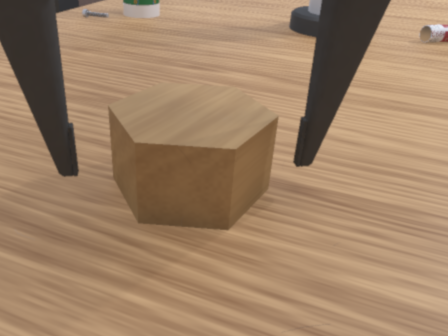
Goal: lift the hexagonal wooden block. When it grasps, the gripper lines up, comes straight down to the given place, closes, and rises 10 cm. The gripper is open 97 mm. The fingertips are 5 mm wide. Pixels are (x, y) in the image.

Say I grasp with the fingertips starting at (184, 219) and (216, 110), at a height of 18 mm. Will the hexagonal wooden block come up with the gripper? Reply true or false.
true
